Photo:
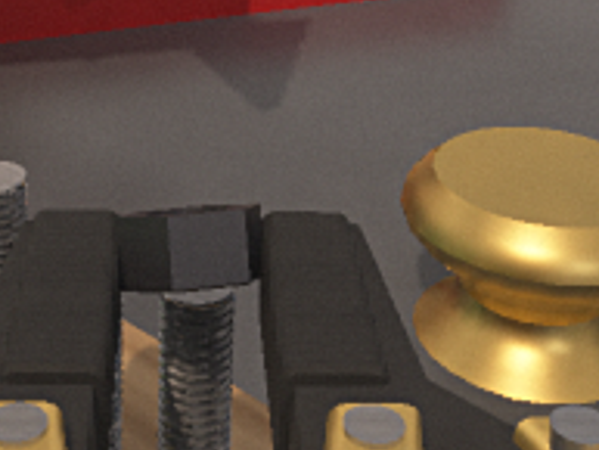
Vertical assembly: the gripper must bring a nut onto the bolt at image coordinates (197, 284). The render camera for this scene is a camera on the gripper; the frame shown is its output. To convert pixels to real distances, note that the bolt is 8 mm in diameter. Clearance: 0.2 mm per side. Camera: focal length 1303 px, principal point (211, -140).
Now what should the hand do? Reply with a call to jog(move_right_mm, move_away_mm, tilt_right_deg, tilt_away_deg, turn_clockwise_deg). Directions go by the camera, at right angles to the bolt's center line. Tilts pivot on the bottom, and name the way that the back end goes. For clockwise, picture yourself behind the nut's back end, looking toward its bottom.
jog(0.4, 7.9, 6, -25, 0)
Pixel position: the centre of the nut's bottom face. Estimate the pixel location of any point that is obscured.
(193, 283)
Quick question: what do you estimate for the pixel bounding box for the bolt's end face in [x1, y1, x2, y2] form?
[160, 264, 234, 304]
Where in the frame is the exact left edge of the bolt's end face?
(160, 283)
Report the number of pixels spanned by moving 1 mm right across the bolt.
9.7
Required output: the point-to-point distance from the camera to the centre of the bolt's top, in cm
14.1 cm
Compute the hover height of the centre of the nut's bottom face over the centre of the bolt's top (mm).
4.8 mm
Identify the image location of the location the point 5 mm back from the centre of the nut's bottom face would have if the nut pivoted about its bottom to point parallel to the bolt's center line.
(194, 236)
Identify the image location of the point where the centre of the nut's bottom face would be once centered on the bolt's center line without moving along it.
(198, 241)
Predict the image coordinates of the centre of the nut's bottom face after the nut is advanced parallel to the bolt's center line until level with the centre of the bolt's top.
(192, 327)
